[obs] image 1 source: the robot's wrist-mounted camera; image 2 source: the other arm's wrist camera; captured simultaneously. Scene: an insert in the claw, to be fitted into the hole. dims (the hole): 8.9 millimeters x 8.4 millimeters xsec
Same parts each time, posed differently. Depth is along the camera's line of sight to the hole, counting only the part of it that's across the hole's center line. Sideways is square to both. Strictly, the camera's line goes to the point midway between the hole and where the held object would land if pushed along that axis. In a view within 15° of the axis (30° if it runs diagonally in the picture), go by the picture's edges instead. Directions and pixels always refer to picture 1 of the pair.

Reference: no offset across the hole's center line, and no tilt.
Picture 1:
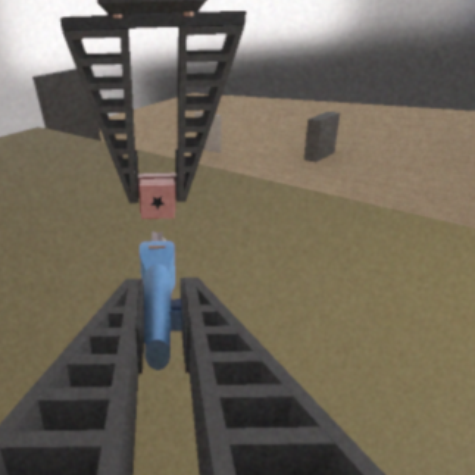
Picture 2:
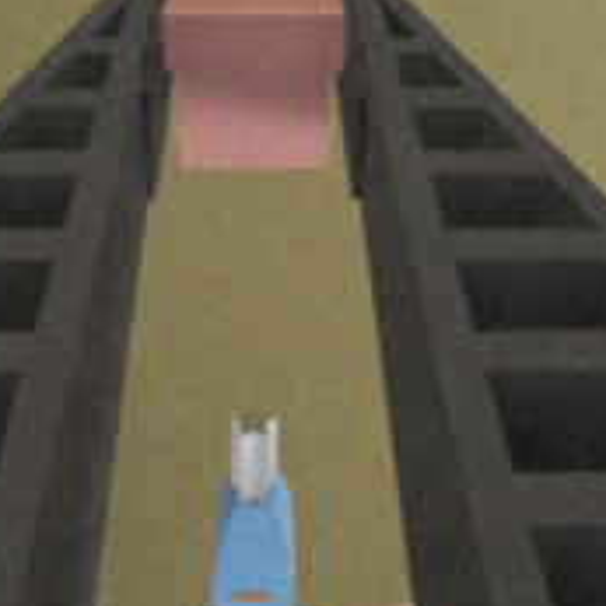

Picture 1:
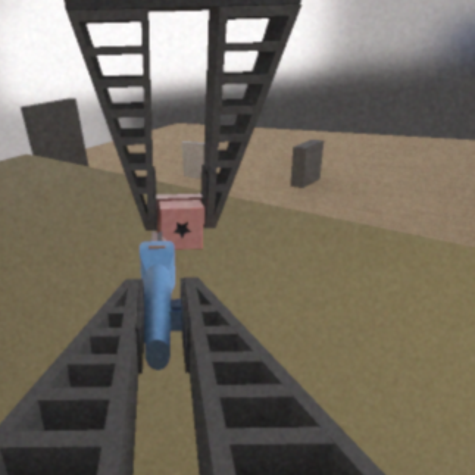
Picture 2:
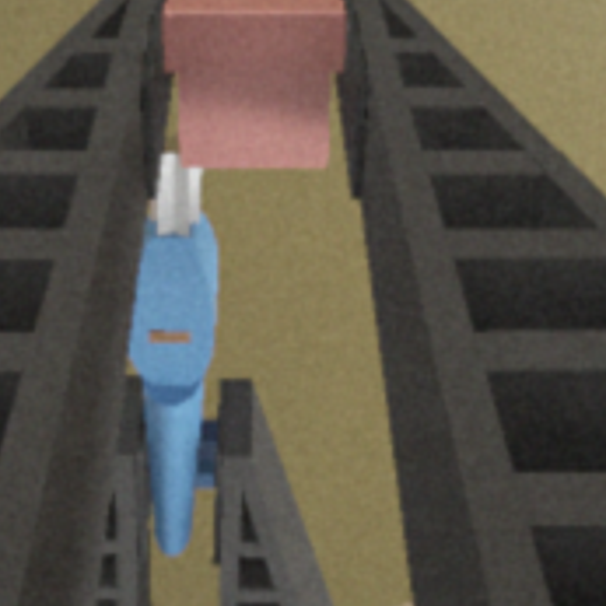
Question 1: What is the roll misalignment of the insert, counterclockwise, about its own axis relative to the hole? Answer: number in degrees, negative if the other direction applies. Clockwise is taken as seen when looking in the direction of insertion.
0
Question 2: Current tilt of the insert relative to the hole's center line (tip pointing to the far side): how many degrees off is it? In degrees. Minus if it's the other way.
-3
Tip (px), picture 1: [157, 237]
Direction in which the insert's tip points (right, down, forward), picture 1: [0.01, -0.46, 0.89]

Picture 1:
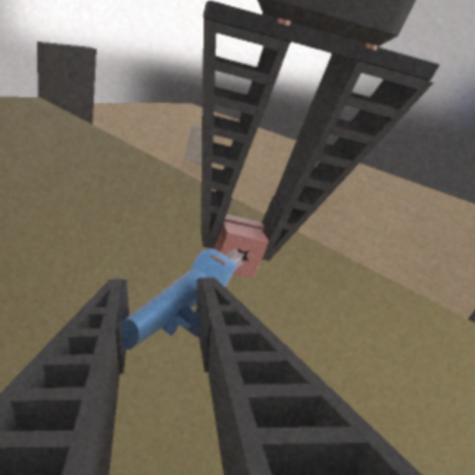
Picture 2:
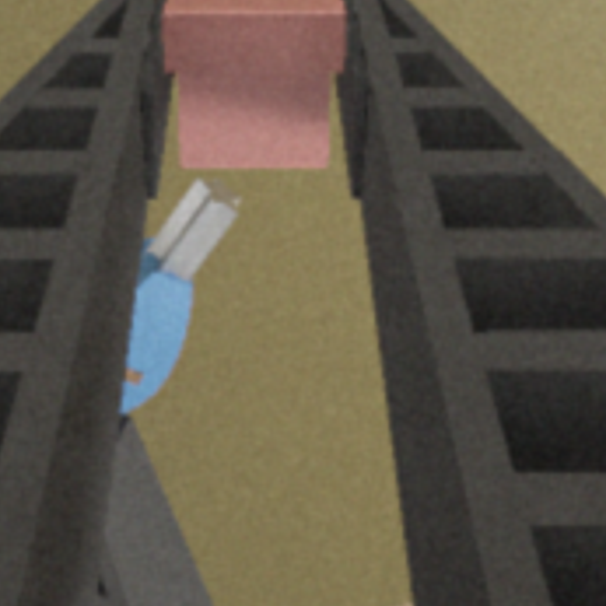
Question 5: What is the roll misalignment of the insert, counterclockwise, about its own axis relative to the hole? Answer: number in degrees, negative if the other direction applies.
-8
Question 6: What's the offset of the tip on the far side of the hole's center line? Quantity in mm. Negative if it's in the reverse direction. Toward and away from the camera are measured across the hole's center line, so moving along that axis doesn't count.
-5
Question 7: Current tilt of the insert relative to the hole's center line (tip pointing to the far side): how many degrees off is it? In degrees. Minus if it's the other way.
+21
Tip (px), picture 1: [236, 256]
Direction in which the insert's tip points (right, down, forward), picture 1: [0.53, -0.29, 0.80]
